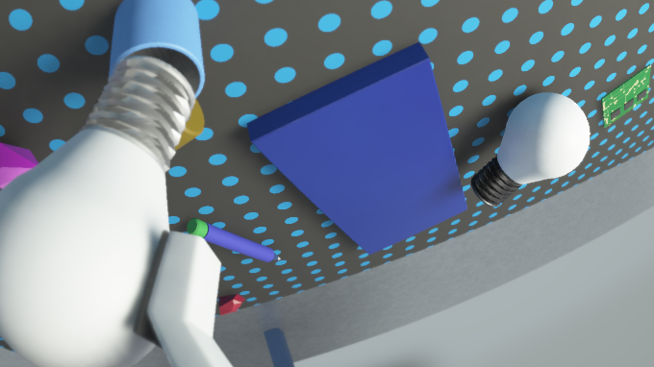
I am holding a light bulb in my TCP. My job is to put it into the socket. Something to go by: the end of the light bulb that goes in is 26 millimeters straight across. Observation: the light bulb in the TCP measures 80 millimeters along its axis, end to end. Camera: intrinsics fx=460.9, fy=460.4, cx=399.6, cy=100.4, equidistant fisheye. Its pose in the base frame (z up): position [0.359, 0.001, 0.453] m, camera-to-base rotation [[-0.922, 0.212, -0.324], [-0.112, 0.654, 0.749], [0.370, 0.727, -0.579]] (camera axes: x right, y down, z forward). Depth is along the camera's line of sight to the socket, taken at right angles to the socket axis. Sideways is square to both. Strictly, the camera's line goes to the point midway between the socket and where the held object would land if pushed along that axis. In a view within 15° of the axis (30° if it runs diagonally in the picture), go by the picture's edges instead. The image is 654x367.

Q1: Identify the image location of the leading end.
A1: (155, 86)

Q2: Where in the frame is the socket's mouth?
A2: (156, 82)

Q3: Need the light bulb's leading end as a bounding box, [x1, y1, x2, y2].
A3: [120, 55, 193, 113]

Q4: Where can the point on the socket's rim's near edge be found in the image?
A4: (156, 46)

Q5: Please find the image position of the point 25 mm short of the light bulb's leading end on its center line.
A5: (120, 158)

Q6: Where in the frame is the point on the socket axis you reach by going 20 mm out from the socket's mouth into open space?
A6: (158, 134)

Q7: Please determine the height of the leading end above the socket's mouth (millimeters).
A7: 6

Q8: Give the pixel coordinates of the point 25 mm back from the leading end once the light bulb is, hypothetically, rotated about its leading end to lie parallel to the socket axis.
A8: (159, 157)

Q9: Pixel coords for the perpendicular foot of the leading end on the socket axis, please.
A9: (157, 97)

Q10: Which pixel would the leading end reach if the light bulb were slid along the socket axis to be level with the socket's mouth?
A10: (155, 70)

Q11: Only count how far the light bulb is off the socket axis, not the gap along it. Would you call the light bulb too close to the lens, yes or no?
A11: Yes

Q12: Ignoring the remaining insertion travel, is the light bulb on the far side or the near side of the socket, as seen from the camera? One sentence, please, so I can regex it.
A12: It is on the near side.

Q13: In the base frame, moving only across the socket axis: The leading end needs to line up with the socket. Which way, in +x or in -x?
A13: +x

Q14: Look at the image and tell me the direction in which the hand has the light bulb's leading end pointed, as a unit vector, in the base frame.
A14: [-0.43, 0.00, -0.90]

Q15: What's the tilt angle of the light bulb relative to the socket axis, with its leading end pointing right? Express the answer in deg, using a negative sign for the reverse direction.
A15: 25

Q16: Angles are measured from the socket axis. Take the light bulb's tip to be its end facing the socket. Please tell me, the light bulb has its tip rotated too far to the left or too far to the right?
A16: Too far to the right.

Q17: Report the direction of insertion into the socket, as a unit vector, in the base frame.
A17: [0.00, 0.00, -1.00]

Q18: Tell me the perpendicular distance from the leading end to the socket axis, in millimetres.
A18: 5
